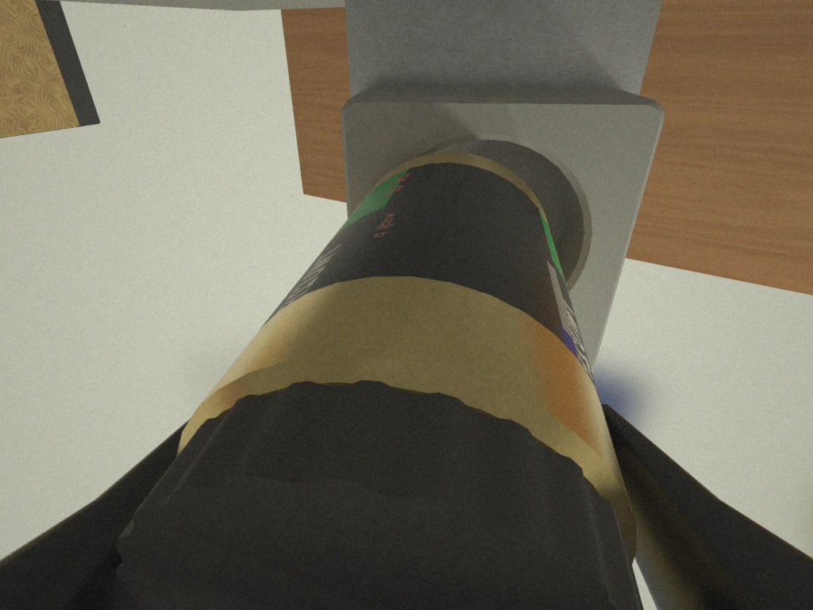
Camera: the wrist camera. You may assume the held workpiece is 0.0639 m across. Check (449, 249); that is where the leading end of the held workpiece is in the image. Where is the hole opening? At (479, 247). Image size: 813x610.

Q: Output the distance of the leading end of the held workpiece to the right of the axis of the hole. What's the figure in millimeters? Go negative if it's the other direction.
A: -10
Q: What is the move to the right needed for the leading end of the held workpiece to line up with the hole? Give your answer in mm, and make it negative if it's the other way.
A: 10
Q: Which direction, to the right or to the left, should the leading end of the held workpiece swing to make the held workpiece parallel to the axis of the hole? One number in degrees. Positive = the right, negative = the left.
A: -5
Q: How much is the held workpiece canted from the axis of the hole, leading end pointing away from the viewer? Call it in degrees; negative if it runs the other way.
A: 1
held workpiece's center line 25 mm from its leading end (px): (442, 285)
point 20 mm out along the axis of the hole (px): (483, 274)
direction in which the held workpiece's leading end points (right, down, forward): [0.17, -0.51, 0.84]
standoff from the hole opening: 3 mm
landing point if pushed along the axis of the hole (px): (449, 246)
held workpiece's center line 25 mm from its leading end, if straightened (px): (449, 285)
